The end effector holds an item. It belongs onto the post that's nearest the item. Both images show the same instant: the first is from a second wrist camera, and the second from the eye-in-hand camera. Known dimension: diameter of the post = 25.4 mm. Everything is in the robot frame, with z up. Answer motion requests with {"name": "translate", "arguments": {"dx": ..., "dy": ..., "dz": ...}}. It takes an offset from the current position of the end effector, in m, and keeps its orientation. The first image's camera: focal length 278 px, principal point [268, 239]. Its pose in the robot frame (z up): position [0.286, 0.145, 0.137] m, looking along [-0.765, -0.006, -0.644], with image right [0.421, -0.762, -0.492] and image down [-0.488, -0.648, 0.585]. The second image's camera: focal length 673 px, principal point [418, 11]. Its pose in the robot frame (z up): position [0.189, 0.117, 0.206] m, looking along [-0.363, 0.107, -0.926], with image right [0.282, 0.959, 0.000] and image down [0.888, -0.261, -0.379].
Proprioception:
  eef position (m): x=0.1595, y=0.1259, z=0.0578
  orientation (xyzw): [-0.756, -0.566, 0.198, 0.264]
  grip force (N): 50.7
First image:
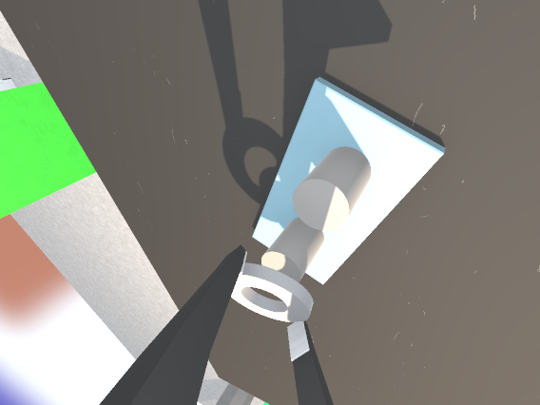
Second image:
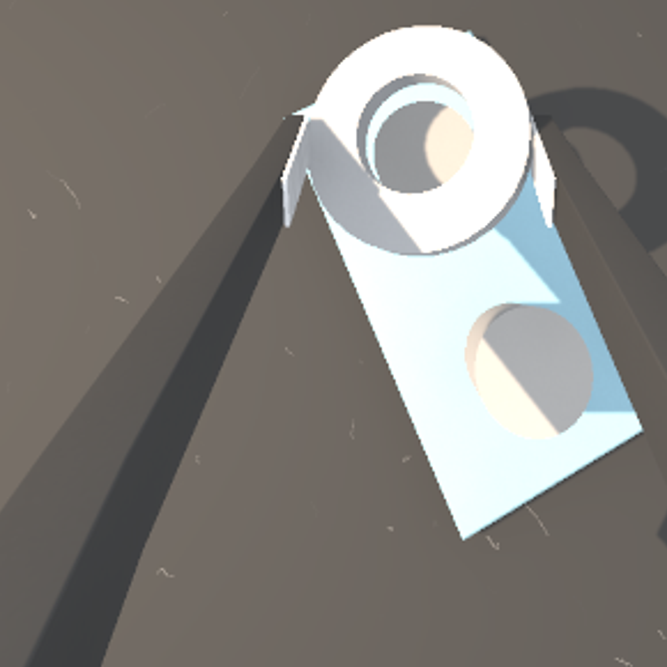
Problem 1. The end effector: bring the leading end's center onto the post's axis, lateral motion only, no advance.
{"name": "translate", "arguments": {"dx": 0.0003, "dy": 0.0009, "dz": 0.0000}}
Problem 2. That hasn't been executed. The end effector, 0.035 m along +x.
{"name": "translate", "arguments": {"dx": 0.0350, "dy": 0.0000, "dz": 0.0000}}
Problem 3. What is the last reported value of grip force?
50.7 N
